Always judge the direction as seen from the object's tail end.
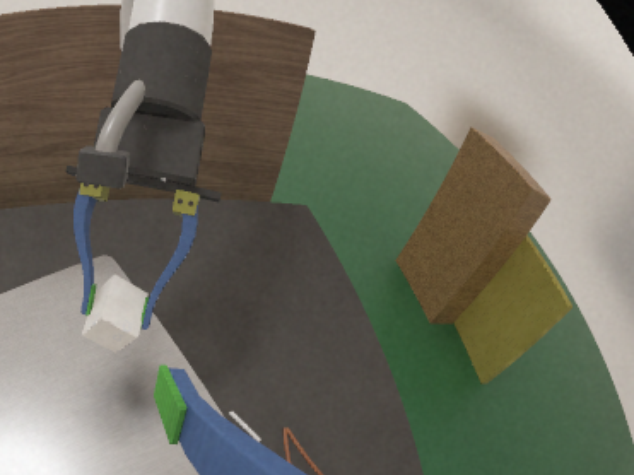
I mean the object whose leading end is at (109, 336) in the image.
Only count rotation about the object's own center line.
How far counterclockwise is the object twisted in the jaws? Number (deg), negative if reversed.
31

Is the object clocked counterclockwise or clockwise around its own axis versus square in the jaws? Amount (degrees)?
31° counterclockwise
